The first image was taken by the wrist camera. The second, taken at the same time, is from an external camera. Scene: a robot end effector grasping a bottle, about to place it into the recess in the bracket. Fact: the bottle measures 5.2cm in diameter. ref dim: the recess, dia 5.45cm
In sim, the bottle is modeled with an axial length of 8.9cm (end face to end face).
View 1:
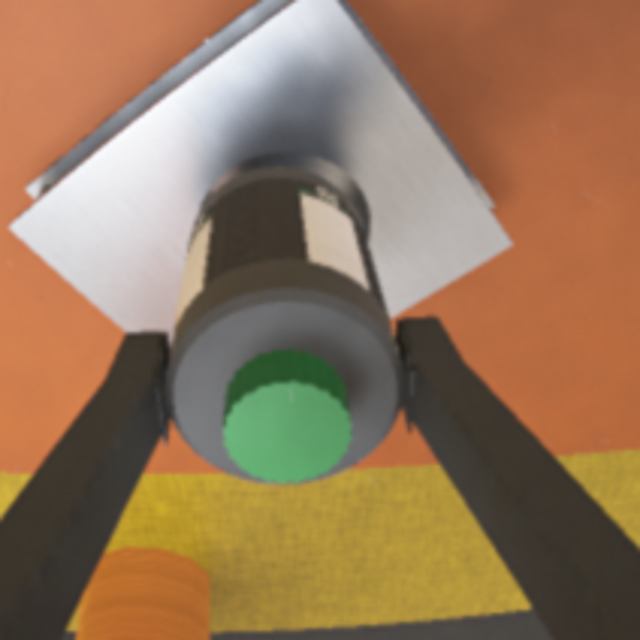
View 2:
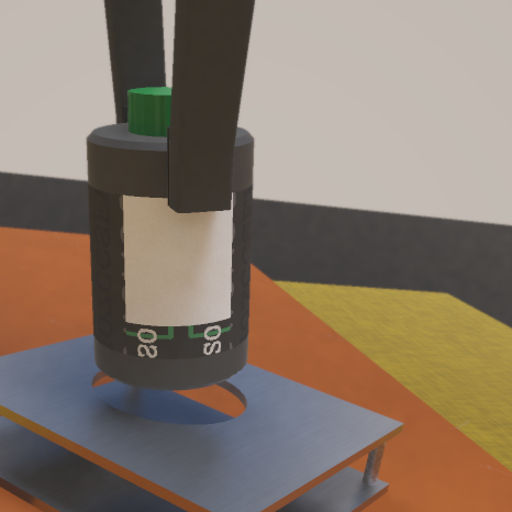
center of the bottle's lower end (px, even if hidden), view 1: (277, 247)
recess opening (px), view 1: (284, 230)
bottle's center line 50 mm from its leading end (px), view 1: (282, 334)
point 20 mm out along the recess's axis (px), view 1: (287, 267)
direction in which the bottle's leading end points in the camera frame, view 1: [-0.05, -0.47, 0.88]
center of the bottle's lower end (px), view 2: (171, 361)
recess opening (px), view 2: (169, 391)
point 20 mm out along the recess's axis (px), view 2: (178, 337)
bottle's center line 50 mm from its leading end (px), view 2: (170, 217)
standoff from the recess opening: 12.1 mm
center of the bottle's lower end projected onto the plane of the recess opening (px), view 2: (166, 393)
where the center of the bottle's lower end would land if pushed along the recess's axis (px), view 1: (276, 225)
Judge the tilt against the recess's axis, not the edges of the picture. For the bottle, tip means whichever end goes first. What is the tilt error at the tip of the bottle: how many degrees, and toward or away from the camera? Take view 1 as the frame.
9° away from the camera
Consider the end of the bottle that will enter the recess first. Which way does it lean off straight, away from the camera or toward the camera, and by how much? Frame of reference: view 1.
Away from the camera, 9°
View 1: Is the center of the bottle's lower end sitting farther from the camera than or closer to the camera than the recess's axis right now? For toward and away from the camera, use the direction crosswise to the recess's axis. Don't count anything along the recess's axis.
closer
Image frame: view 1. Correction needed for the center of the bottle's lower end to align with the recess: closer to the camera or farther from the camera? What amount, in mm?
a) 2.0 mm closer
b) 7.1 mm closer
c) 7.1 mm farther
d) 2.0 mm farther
d
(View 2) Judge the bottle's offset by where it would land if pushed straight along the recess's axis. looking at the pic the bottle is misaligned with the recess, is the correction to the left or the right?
to the right
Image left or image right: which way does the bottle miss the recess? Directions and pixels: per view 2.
Image left
